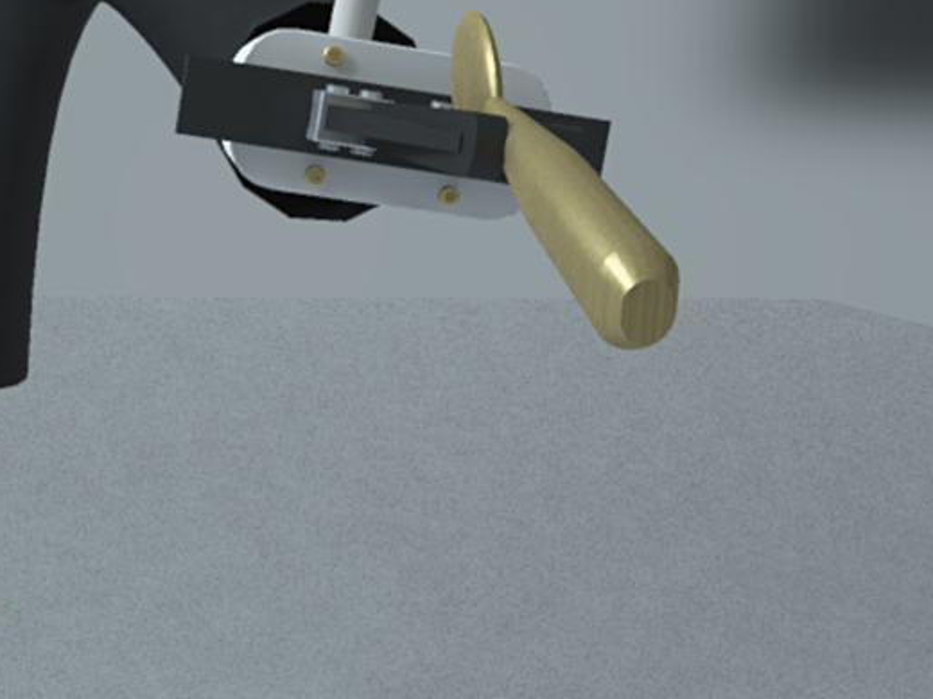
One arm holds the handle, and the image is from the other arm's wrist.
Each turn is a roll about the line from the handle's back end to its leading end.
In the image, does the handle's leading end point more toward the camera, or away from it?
toward

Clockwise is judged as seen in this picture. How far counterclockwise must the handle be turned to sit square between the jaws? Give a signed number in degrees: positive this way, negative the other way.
-11.1

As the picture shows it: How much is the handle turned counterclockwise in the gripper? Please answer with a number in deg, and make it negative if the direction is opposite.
11.1

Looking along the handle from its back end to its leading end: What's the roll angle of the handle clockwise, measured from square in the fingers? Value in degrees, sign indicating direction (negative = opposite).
11.1

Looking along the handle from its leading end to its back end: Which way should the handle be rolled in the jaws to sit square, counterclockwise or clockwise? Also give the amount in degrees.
11.1° clockwise
